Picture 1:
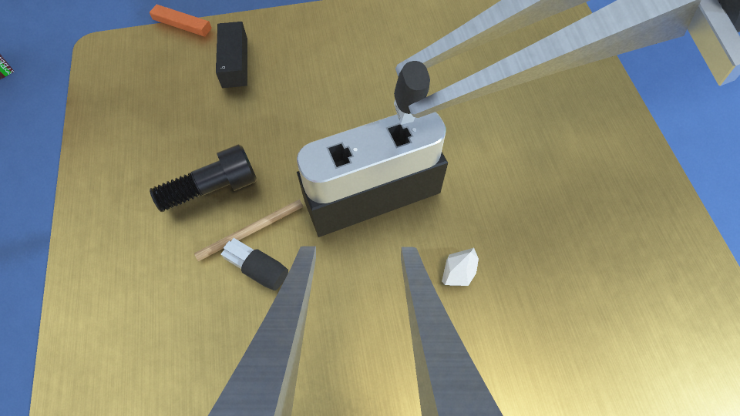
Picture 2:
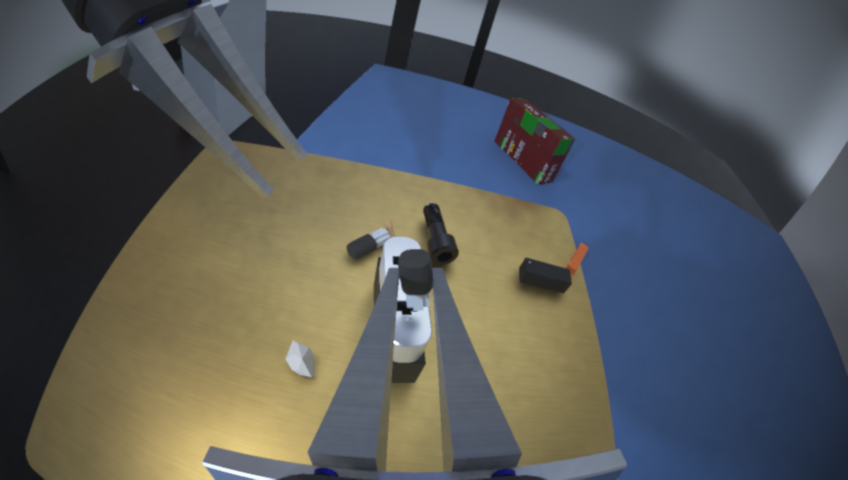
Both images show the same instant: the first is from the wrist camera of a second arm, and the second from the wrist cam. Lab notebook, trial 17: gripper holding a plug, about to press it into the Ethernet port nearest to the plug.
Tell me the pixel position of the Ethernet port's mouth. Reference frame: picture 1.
(398, 135)

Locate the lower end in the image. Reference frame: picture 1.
(403, 112)

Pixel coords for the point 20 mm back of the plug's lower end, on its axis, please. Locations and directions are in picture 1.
(409, 93)

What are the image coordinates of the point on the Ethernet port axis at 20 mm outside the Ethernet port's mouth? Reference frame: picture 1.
(400, 110)

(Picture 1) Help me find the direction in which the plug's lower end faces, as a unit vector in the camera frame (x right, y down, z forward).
[-0.08, 0.24, 0.97]

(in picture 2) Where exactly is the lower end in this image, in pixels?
(418, 302)

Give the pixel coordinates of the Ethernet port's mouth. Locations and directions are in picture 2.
(406, 306)

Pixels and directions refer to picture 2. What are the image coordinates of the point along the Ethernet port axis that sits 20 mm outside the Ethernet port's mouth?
(412, 285)

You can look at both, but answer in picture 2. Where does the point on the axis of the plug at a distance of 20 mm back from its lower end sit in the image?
(416, 279)

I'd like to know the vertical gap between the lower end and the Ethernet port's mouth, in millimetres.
10.7

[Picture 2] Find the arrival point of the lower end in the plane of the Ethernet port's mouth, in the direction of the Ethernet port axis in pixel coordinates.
(414, 312)

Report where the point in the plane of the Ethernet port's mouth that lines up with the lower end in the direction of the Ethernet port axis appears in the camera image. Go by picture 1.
(402, 126)

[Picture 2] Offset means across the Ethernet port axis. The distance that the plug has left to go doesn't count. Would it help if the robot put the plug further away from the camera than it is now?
Yes

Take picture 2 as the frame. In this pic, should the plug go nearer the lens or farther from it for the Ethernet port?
Farther

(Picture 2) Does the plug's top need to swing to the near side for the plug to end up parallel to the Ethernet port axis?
No

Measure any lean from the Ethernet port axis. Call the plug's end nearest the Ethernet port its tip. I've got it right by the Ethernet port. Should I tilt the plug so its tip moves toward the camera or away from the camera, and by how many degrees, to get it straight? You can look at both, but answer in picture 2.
Tip toward the camera, 4.7°

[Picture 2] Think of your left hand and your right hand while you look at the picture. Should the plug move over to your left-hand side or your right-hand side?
It should move over to the left-hand side.
